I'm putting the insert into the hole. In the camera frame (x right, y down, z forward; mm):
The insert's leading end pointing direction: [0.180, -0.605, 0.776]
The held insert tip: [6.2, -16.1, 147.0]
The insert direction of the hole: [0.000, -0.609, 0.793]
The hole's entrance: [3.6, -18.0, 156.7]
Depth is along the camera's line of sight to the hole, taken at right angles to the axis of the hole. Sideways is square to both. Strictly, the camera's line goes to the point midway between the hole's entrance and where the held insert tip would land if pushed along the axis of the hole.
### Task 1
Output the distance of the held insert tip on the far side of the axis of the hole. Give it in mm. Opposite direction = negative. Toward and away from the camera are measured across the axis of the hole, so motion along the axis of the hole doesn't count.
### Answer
-4.3

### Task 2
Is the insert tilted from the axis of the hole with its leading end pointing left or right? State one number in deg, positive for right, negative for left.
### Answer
10.4

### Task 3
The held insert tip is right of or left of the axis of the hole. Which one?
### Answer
right
